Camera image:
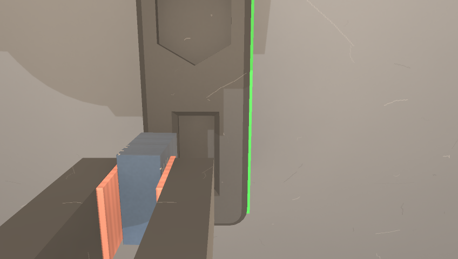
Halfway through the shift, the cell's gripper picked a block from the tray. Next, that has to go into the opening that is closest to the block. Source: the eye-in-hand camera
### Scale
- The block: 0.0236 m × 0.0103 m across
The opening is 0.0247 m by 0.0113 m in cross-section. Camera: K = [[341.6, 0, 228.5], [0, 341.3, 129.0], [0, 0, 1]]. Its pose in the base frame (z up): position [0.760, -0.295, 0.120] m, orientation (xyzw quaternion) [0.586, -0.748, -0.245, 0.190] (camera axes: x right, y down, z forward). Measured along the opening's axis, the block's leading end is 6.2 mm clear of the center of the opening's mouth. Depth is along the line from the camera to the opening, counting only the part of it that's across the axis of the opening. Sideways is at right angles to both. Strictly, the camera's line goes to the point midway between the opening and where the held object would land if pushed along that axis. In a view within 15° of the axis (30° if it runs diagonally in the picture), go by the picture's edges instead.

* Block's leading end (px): [160, 170]
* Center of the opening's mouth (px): [196, 155]
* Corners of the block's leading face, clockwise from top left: [141, 132], [176, 132], [179, 207], [146, 206]
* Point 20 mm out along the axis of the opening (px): [188, 180]
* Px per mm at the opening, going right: 3.2
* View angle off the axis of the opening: 19 degrees
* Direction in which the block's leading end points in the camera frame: [0.04, -0.25, 0.97]
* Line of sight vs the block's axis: 25 degrees
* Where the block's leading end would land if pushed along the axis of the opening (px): [164, 163]
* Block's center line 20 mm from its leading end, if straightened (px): [144, 200]
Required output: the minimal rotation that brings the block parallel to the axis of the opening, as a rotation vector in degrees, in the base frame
[2, 0, -1]
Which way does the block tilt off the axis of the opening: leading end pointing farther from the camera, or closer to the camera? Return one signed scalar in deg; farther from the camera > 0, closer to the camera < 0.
-1
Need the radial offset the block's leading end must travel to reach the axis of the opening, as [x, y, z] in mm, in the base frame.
[0.1, -10.4, -1.0]
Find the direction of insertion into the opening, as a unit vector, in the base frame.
[-0.36, 0.09, -0.93]
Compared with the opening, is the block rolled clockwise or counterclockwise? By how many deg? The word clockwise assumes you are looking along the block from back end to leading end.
0 degrees
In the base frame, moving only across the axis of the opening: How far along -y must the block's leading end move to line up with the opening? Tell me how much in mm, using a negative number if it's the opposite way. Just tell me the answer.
+10.4
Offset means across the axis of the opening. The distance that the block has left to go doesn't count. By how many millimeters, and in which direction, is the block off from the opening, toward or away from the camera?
6.6 mm away from the camera
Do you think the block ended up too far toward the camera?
No
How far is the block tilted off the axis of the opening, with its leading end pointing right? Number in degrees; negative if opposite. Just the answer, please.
+2
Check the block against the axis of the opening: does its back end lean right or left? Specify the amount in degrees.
Left, 2 degrees
